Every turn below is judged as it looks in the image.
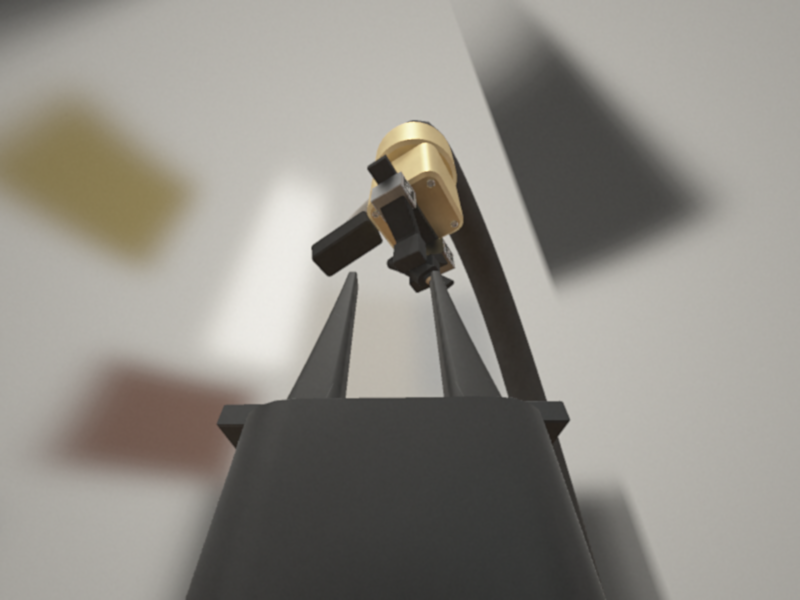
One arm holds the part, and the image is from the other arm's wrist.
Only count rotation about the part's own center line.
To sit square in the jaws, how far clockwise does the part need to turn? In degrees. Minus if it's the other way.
-13
